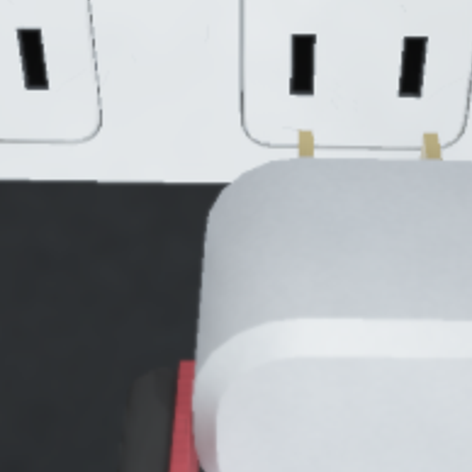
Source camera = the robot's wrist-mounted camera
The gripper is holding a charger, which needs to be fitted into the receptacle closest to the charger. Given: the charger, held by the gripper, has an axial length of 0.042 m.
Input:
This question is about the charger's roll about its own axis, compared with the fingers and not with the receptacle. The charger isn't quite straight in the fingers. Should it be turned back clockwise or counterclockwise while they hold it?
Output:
It should be turned back counterclockwise, 3 degrees.
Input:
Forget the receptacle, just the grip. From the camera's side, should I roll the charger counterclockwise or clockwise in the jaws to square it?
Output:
counterclockwise
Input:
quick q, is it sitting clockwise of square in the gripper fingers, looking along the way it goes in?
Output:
yes
